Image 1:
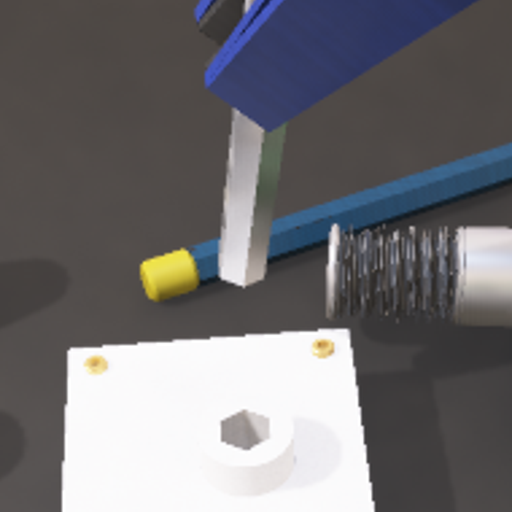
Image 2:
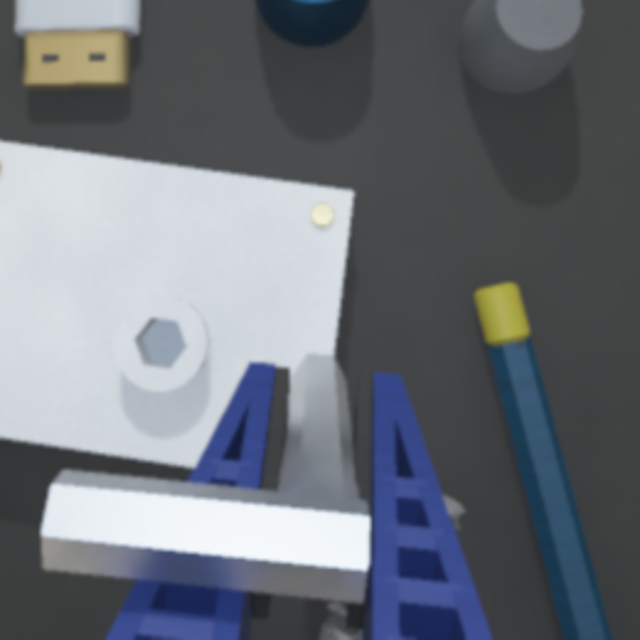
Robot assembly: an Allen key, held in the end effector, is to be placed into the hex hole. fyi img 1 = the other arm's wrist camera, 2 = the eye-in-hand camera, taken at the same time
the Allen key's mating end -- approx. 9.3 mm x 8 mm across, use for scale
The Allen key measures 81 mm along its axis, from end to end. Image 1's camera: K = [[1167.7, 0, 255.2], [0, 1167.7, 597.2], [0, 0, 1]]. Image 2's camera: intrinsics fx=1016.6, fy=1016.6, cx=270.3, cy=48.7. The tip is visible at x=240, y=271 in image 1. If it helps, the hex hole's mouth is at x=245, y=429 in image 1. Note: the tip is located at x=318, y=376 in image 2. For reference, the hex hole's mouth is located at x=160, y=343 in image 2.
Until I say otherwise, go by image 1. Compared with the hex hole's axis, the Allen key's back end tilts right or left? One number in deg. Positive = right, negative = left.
9.0
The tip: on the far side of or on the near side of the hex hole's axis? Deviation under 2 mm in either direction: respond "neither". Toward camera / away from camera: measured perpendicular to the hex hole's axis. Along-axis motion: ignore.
far side
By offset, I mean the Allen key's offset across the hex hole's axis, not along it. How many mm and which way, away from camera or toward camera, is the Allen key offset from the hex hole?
29.5 mm away from the camera.
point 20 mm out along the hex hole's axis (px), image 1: x=238, y=346
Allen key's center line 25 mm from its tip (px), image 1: x=255, y=153
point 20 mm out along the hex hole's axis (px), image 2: x=145, y=346
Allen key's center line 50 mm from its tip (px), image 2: x=318, y=464
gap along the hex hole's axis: 10.1 mm
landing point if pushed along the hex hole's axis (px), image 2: x=317, y=373
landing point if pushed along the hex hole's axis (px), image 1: x=243, y=313
